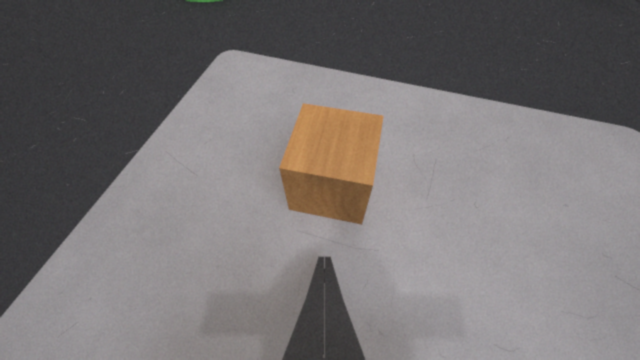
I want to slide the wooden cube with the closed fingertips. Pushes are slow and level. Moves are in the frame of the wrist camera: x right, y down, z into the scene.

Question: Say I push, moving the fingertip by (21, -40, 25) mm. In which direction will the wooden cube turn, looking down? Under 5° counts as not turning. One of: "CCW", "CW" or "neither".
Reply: CCW
